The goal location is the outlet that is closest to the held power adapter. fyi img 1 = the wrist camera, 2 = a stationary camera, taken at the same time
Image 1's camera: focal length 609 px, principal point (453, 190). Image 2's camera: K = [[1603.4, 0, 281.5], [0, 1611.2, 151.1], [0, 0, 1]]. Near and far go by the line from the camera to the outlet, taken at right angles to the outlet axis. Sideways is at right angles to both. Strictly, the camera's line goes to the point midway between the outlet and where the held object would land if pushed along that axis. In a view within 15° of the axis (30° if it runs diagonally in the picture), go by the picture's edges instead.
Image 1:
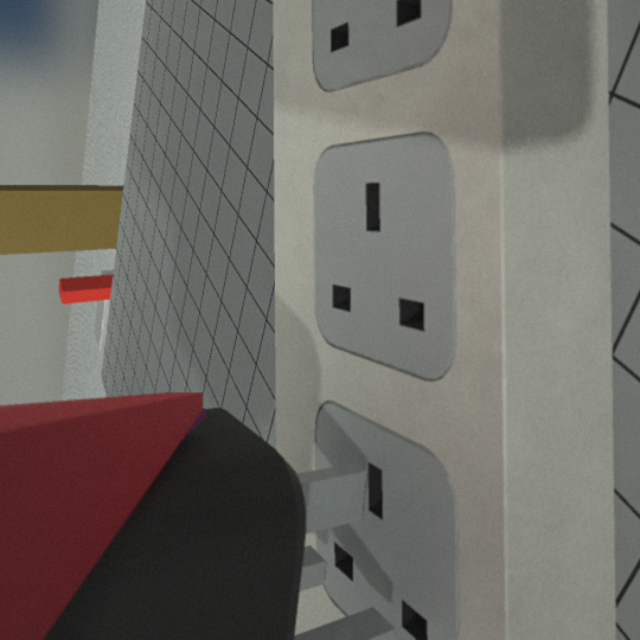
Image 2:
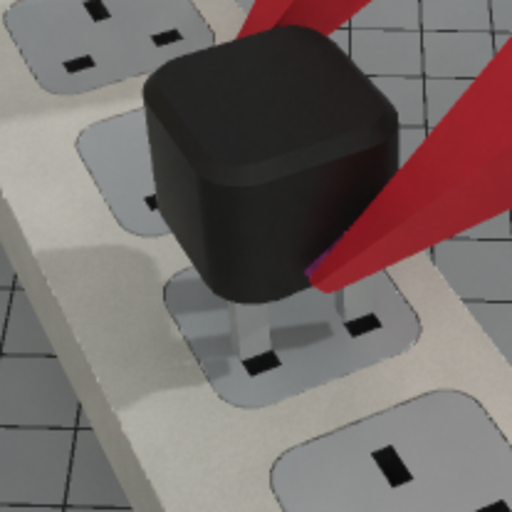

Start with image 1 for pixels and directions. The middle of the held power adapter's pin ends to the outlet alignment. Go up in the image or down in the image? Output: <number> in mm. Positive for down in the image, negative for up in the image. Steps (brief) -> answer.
Tip at (355, 535), outlet at (375, 534)
Gap along the axis ≈ 2.9 mm
Pushed straight in, it lands at (370, 529)
Its miss has a component of 6.5 px up in the image
Scale that way ≈ 6.43 px/mm
Offset = 6.5 / 6.43 = 1.0 mm
Answer: 1.0
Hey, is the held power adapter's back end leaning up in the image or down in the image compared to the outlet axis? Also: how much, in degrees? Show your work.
Tip at (355, 535)
30 mm back along its center line: (170, 585)
If it were straight, that would be at (168, 614)
The difference has a component of 26.6 px up in the image
At about 8.1 px/mm, that's 26.6 / 8.1 = 3.3 mm
Its back end leans asin(3.3 / 30) = 6° that way, so its tip points down in the image
Answer: 6° up
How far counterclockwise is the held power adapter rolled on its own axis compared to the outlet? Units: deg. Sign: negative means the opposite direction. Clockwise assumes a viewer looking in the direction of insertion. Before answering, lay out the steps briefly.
Across its tip, its midline runs from (348, 606) to (363, 466)
Matched to the outlet, that would run from (348, 606) to (362, 466)
So it's rolled about 1° clockwise
Answer: -1
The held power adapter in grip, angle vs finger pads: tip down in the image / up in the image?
down
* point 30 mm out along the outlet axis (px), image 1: (194, 612)
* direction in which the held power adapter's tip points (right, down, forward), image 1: [0.76, 0.13, 0.63]
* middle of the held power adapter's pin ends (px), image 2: (283, 302)
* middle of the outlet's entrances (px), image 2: (290, 309)
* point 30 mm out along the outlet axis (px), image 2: (292, 202)
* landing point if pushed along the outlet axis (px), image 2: (283, 312)
